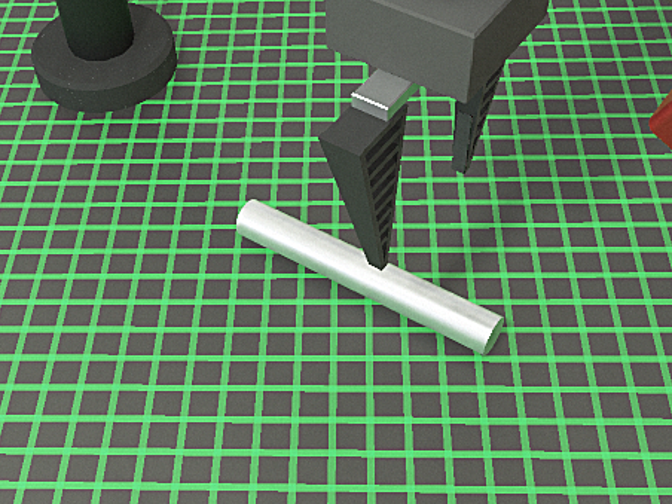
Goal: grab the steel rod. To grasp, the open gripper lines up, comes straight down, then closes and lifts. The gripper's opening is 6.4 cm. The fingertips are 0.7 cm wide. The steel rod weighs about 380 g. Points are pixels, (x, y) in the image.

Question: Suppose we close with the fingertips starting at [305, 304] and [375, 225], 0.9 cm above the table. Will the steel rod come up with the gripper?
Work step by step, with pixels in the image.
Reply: Way in: clear.
The fingers overlap it by 1.2 cm from their tips.
Width at the pads: 2.0 cm
Once gripped, the pads press on it head-on.
Weight: about 380 g
Center of mass: [363, 273], 1.3 cm horizontally from the middle of where it's gripped
The pads can hold that.
Answer: Yes
